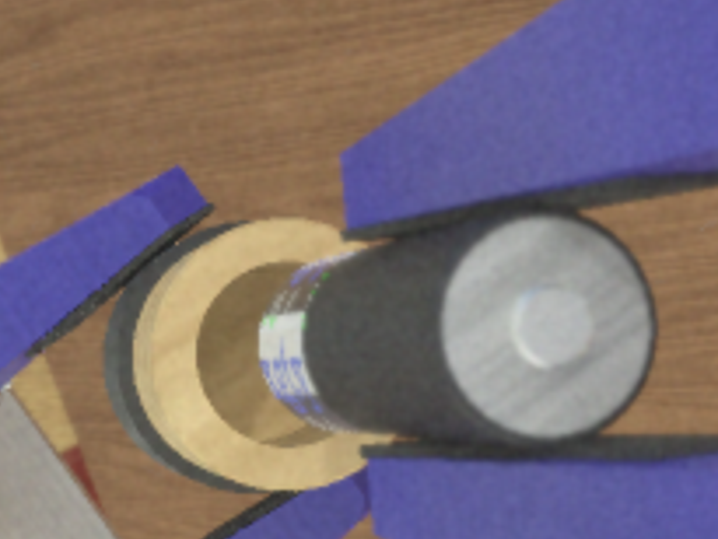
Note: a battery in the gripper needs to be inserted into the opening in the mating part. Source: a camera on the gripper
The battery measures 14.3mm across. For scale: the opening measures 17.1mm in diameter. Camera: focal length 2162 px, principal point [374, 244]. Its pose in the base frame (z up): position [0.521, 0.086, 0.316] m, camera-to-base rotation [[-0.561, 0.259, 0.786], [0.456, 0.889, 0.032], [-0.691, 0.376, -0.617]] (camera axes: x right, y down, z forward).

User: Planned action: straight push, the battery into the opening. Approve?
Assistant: No. Tilt the battery's rear end 4° left, pivoting on its tip. Move the battery 1.1 mm left. Then slide it straight in.
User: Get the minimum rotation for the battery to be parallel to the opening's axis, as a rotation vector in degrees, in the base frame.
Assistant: [1, 4, 1]
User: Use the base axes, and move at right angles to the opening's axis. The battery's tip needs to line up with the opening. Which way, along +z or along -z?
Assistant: +z
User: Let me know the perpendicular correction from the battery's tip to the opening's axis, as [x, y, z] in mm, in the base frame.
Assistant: [0.5, 0.0, 1.1]
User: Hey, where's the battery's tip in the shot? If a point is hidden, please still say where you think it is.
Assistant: [343, 344]
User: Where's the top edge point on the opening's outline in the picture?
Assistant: [288, 261]
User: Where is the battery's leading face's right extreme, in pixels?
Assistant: [428, 344]
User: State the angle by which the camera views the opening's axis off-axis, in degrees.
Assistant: 9°
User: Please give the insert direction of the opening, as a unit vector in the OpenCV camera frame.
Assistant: [-0.19, 0.06, 0.98]
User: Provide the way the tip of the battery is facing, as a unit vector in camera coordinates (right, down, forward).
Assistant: [-0.25, 0.06, 0.96]
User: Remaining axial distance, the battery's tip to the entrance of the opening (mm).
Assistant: Hard to tell from nearly end-on: about 18 to 39 mm. A look from the side would settle it.
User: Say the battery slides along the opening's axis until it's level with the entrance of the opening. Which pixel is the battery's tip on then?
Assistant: [300, 348]
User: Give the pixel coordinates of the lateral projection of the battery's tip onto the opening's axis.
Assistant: [330, 350]
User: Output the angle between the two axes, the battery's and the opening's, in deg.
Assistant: 4°
